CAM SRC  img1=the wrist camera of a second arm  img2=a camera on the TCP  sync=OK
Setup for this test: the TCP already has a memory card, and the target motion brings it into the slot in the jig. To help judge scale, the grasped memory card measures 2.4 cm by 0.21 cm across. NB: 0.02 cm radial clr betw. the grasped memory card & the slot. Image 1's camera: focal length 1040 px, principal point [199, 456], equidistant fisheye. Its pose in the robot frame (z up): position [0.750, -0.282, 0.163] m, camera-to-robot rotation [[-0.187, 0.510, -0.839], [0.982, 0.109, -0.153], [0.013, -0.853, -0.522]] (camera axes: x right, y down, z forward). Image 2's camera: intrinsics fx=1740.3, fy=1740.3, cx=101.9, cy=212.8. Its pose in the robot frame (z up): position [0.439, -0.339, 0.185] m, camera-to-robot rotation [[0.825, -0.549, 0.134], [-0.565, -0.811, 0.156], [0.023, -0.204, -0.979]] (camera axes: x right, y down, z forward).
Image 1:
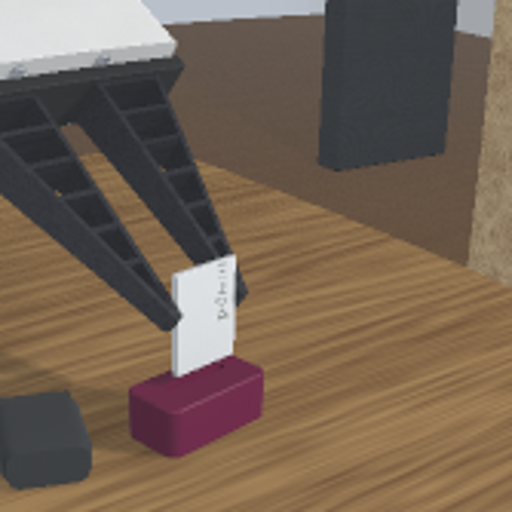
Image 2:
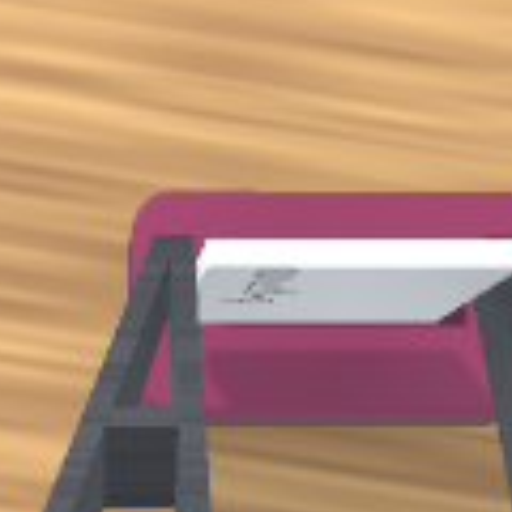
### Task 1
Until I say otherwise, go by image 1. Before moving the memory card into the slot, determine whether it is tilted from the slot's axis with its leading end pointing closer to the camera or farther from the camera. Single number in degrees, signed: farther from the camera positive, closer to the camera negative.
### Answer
-1

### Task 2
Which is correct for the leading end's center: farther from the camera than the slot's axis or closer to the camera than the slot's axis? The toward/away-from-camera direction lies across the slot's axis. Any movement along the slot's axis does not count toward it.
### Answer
farther

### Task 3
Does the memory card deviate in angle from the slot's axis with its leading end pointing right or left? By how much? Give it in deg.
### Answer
0°
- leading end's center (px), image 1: [203, 364]
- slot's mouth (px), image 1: [195, 377]
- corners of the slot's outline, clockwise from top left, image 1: [163, 389], [220, 363], [225, 366], [168, 391]
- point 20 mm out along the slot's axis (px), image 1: [195, 316]
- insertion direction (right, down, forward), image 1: [-0.01, 0.85, 0.52]
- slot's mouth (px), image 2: [342, 313]
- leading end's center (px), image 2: [306, 311]
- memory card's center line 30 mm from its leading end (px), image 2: [359, 258]
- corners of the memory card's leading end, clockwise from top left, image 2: [179, 300], [432, 301], [433, 323], [179, 322]
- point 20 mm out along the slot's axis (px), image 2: [379, 278]
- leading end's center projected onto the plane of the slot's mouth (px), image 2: [302, 316]
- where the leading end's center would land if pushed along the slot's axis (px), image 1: [203, 373]
